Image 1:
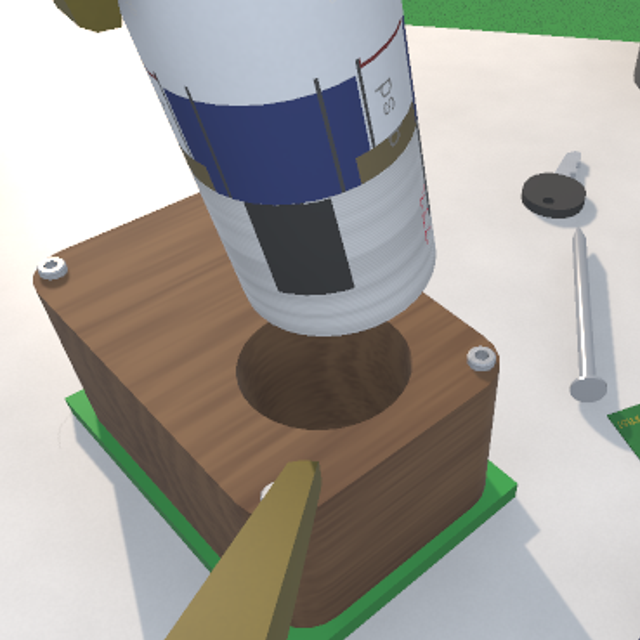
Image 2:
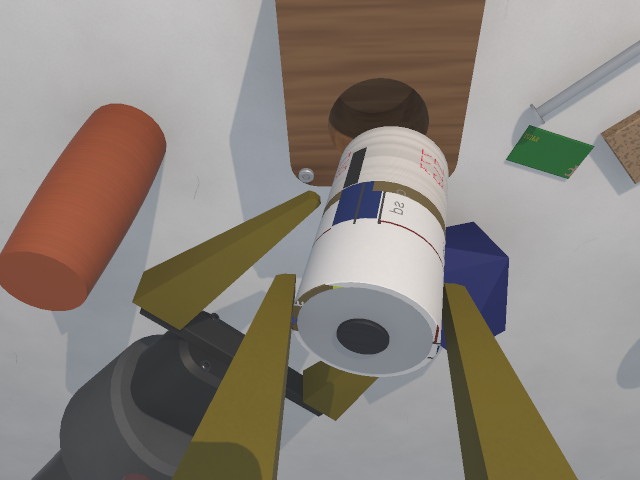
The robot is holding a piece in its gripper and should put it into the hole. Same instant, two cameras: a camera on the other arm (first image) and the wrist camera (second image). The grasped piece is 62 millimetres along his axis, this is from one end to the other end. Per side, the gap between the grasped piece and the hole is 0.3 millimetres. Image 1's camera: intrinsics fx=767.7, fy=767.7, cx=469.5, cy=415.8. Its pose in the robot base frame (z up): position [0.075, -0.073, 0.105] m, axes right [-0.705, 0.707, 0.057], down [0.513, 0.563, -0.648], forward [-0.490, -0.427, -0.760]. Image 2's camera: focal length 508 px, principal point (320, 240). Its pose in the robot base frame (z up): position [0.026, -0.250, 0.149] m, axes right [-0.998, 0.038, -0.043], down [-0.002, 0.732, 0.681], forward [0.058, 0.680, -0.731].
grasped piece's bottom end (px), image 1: (339, 263)
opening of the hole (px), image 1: (325, 363)
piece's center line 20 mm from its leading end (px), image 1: (312, 165)
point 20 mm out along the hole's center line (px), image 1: (315, 282)
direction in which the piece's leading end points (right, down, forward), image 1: [0.06, 0.56, 0.83]
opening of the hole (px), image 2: (378, 125)
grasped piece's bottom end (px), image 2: (392, 173)
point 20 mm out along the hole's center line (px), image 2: (380, 159)
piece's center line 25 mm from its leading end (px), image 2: (382, 227)
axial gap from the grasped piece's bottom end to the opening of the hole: 24 mm
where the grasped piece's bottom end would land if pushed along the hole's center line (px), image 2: (388, 132)
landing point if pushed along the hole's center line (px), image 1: (348, 361)

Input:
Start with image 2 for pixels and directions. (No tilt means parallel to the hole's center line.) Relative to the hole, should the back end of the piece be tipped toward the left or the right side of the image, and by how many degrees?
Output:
Toward the right side, 9 degrees

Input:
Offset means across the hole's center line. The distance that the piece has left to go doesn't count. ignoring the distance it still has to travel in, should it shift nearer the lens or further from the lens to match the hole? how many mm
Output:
nearer the lens, 3 mm

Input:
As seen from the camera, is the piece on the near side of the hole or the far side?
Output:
far

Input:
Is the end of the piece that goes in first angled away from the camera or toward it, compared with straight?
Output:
away

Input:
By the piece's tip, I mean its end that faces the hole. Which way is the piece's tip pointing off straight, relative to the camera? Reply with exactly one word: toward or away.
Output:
away

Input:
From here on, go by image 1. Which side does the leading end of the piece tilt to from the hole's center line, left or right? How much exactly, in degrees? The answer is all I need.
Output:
8° right

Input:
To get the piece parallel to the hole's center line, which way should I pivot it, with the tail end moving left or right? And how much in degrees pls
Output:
8° right
